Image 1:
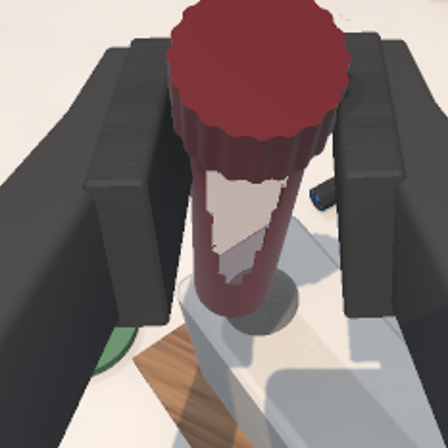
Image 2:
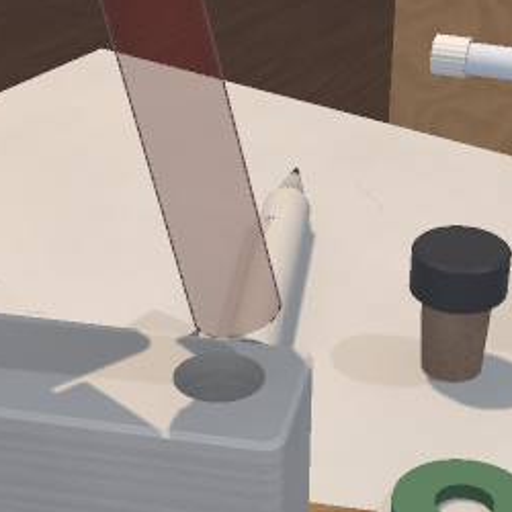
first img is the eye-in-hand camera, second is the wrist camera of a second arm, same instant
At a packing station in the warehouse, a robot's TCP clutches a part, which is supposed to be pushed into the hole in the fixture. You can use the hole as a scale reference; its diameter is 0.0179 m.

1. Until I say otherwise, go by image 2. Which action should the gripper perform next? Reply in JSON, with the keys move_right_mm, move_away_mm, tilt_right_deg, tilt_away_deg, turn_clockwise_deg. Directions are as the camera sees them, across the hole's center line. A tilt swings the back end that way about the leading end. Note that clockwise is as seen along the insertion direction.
{"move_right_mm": -3.9, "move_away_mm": -3.7, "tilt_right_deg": 14, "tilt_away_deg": -5, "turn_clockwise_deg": 0}
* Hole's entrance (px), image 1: [260, 300]
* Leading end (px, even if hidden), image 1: [233, 280]
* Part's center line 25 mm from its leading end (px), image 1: [237, 247]
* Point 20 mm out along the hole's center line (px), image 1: [254, 258]
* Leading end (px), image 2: [239, 318]
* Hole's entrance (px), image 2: [219, 376]
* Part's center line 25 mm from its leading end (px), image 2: [206, 198]
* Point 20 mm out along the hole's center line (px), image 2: [217, 286]
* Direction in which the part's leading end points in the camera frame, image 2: [0.22, 0.86, 0.46]
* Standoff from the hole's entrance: 10.8 mm
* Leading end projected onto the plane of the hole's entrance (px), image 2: [239, 366]
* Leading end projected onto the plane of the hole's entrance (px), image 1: [237, 301]
